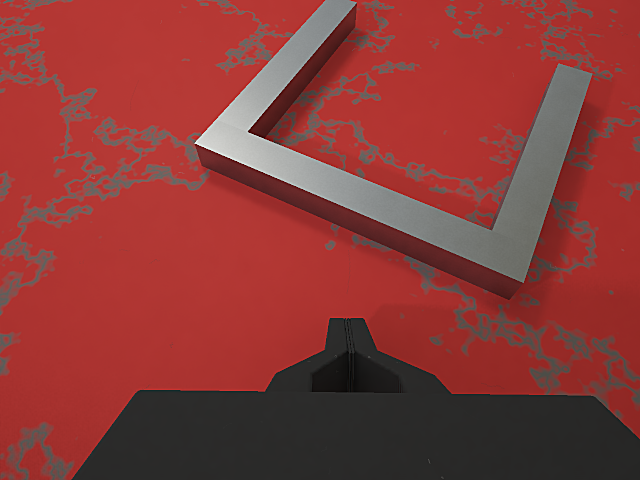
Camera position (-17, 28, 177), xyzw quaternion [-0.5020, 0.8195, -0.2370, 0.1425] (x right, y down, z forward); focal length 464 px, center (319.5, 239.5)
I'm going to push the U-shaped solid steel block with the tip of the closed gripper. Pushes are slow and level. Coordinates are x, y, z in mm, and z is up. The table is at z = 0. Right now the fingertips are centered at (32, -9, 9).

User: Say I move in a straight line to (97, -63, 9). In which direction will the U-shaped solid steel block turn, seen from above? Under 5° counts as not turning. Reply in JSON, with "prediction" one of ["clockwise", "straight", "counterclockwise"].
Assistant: {"prediction": "straight"}

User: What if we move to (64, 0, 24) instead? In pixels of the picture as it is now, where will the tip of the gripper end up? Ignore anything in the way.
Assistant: (286, 266)

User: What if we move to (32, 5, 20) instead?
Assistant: (312, 347)

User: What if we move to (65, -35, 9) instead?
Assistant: (361, 246)

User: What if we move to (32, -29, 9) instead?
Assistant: (390, 318)

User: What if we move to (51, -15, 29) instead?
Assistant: (338, 268)

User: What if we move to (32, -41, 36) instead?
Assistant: (431, 272)

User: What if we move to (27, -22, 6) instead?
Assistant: (381, 338)

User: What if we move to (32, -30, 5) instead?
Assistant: (391, 320)
